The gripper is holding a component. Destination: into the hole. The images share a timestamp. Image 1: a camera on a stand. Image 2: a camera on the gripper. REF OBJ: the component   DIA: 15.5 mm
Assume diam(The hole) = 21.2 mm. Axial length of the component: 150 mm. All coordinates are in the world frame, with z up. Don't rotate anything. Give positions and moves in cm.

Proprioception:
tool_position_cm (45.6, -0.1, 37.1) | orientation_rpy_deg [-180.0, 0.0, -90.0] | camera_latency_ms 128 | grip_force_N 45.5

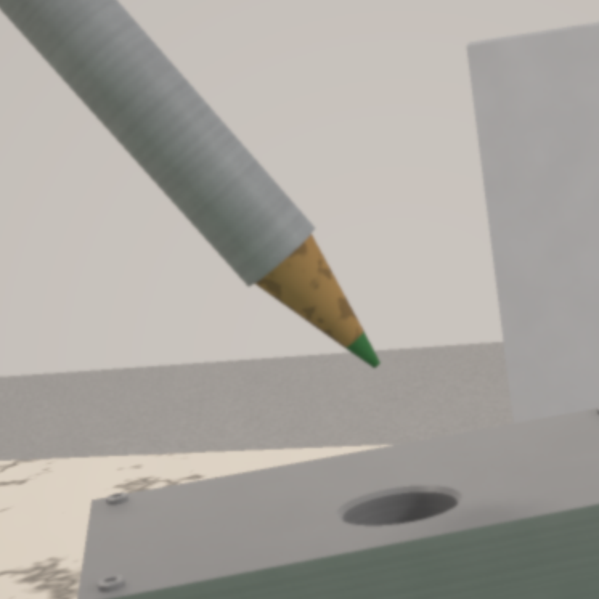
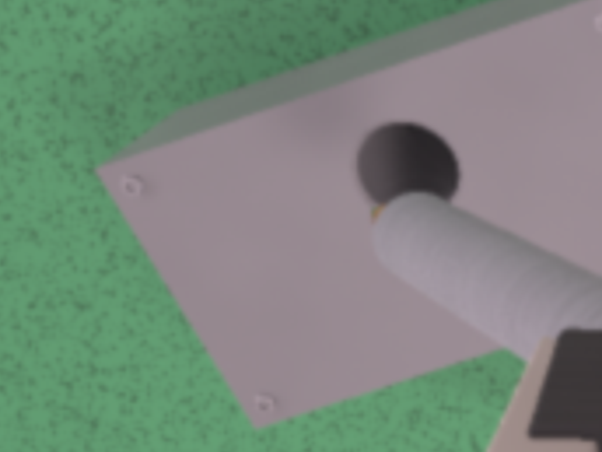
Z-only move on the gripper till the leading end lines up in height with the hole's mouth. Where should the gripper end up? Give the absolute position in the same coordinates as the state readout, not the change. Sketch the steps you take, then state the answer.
Now at (45.6, -0.1, 37.1)
Move by (0.0, 0.0, -2.6)
x: 45.6 + 0.0 = 45.6
y: -0.1 + 0.0 = -0.1
z: 37.1 - 2.6 = 34.5
So: (45.6, -0.1, 34.5)
